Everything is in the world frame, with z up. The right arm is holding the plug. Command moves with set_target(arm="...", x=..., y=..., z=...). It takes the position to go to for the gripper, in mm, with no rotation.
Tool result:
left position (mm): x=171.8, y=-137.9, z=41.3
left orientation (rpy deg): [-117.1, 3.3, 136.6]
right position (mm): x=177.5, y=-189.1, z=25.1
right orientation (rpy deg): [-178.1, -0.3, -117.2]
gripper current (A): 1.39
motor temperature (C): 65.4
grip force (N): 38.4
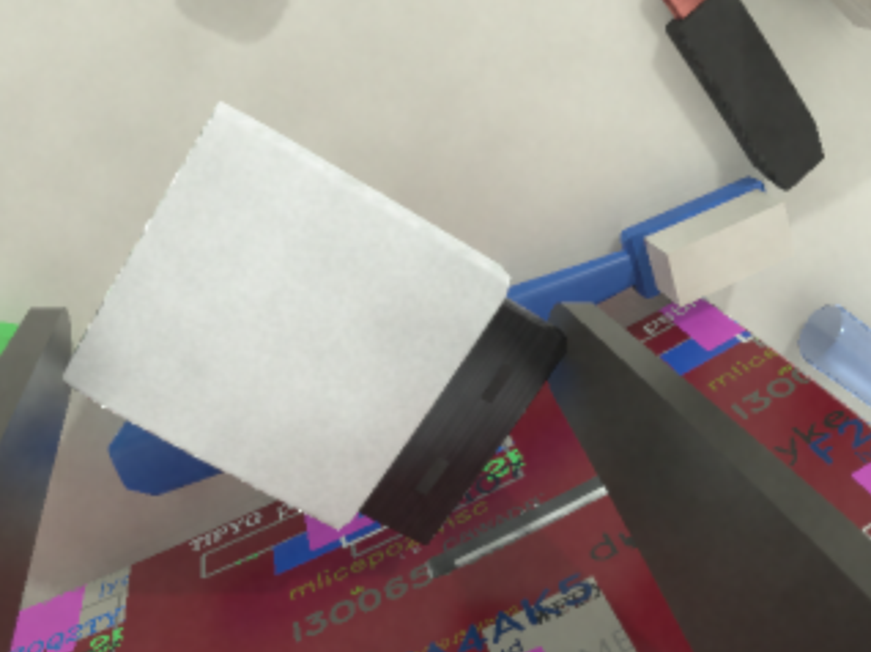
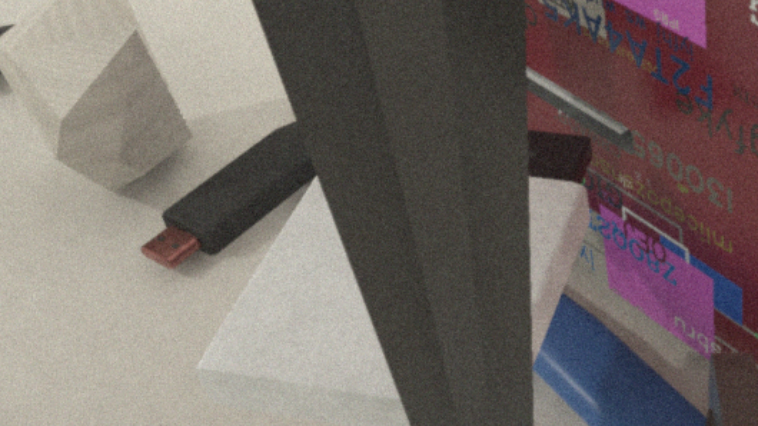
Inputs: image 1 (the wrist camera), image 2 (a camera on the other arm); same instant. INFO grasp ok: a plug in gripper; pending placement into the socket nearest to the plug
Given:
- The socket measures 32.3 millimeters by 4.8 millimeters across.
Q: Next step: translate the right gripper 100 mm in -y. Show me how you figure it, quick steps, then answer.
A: Now at x=177.5, y=-189.1, z=25.1
Move by x=0.0, y=-100.0, z=0.0
x: 177.5 + 0.0 = 177.5
y: -189.1 - 100.0 = -289.1
z: 25.1 + 0.0 = 25.1
Answer: set_target(arm="right", x=177.5, y=-289.1, z=25.1)
